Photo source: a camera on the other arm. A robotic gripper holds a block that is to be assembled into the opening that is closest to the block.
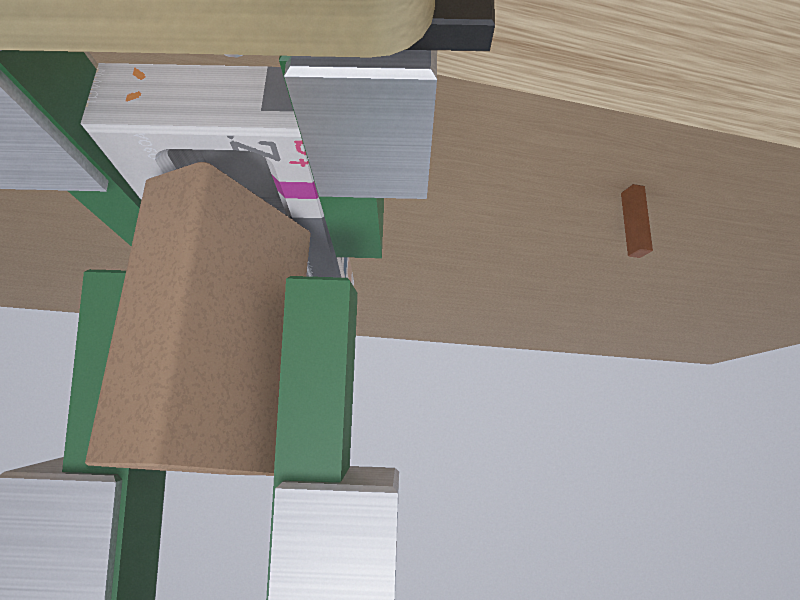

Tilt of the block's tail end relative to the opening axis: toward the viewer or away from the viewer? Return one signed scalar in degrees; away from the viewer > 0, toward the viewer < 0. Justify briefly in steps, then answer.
If it were straight, the block would be seen about 61° from end-on
It's seen about 63° from end-on
Its tail end leans 63 - 61 = 2° away from the viewer, so its tip points toward the viewer
So: 2
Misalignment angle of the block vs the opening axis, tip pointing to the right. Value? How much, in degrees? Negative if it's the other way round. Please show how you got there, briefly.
Tip at (235, 208)
50 mm back along its center line: (200, 434)
If it were straight, that would be at (198, 433)
The difference has a component of 2.1 px to the right
At about 5.41 px/mm, that's 2.1 / 5.41 = 0.4 mm
Its tail end leans asin(0.4 / 50) = 0° that way
So: 0
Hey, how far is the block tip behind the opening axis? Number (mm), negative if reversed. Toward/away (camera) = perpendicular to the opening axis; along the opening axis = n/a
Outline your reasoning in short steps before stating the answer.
Tip at (235, 208), opening at (236, 205)
Gap along the axis ≈ 3.6 mm
Pushed straight in, it lands at (237, 195)
Its miss has a component of 10.0 px toward the viewer
Scale that way ≈ 2.18 px/mm
Offset = 10.0 / 2.18 = 4.6 mm
So: -4.6
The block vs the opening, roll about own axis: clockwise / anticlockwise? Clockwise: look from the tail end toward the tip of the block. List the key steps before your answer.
Across its tip, its midline runs from (172, 169) to (284, 239)
Matched to the opening, that would run from (209, 164) to (254, 242)
So it's rolled about 28° anticlockwise
So: Anticlockwise
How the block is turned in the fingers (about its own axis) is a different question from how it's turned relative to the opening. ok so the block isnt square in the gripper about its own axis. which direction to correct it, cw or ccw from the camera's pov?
cw
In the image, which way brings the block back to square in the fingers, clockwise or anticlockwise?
clockwise
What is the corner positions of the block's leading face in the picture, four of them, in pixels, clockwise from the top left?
(141, 179), (204, 158), (314, 233), (257, 245)
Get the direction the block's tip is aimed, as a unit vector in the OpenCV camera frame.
[0.04, -0.94, 0.33]
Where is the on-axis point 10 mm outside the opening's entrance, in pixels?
(230, 242)
